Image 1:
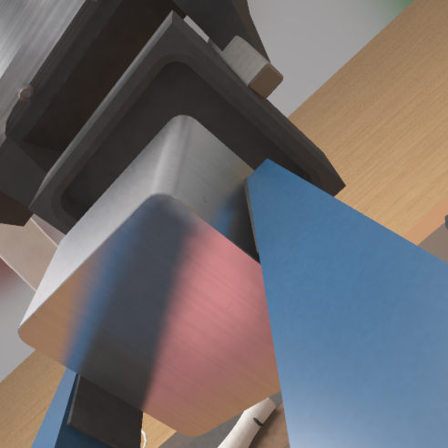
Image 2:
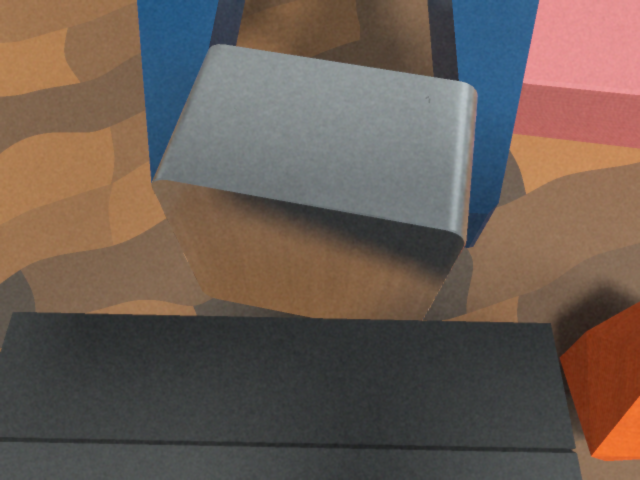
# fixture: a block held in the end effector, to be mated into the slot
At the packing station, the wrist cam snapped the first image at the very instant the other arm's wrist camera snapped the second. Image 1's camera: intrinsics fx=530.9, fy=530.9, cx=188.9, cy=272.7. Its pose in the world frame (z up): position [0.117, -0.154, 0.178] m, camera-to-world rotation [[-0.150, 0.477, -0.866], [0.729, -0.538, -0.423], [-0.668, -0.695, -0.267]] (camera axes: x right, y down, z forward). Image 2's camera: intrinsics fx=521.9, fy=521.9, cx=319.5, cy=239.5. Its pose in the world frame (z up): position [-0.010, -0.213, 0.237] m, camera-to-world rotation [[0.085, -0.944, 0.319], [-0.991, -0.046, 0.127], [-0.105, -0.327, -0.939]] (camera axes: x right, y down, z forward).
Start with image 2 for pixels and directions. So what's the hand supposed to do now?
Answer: Tilt the block's rear end 10° left, pivoting on its leading end. Move the block 1.7 mm left and 3.3 mm closer to the camera. Then slide it straight in.

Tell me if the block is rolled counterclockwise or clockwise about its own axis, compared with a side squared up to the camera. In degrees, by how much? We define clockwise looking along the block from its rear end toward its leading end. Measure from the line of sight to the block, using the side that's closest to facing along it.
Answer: Clockwise, 6°
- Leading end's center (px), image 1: x=194, y=248
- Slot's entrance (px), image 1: x=185, y=197
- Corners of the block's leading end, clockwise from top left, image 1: x=181, y=106, x=344, y=248, x=203, y=347, x=53, y=248
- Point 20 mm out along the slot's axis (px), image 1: x=187, y=236
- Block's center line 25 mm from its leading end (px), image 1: x=180, y=330
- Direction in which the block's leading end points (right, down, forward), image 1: [0.10, -0.64, 0.76]
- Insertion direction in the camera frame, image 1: [-0.02, -0.53, 0.84]
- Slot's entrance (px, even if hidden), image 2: x=291, y=380
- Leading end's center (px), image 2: x=305, y=272
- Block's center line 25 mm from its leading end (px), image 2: x=332, y=159
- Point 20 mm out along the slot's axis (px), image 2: x=296, y=261
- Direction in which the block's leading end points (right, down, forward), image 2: [-0.20, 0.86, -0.46]
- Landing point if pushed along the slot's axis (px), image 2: x=302, y=386
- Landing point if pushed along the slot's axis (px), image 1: x=192, y=210
